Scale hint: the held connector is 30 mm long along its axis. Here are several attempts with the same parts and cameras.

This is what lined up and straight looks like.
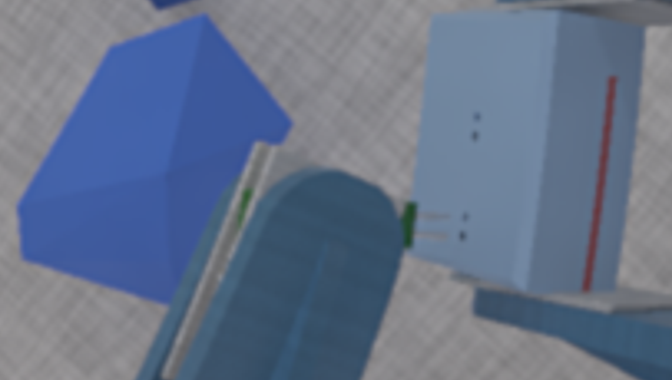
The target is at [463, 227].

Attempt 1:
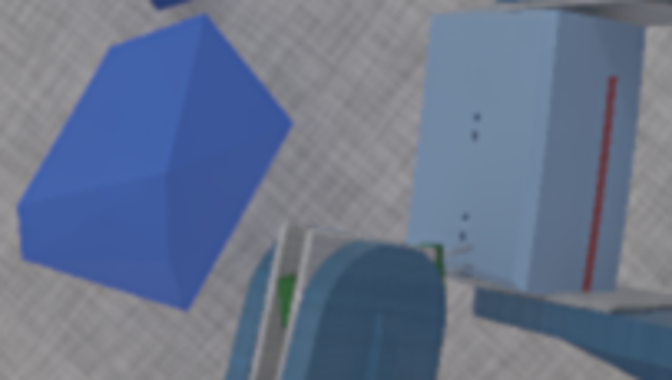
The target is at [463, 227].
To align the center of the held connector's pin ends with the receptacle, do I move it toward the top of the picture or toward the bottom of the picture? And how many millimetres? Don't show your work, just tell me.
3.9 mm up

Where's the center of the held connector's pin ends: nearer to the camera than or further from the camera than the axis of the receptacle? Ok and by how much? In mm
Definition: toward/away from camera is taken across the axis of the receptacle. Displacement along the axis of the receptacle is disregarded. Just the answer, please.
2.7 mm nearer

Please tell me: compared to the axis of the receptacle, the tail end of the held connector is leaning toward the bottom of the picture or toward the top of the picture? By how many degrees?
12 deg down

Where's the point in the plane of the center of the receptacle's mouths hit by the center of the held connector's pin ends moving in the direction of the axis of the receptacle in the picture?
[473, 257]

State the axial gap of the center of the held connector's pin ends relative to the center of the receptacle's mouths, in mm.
0.5

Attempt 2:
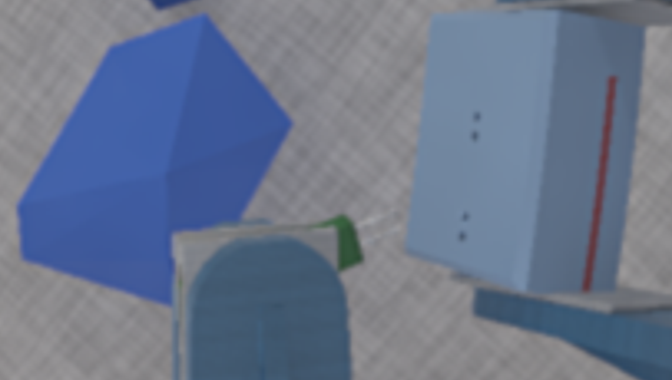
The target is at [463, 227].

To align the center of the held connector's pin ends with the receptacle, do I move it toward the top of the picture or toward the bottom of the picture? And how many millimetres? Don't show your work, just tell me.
0.5 mm down

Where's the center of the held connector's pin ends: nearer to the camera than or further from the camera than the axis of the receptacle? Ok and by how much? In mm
3.3 mm further

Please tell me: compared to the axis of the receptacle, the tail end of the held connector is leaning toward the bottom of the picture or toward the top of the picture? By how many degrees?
25 deg down

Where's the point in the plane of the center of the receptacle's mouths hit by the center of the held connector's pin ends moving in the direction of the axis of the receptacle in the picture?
[449, 222]

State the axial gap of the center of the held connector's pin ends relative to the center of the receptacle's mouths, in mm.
8.6
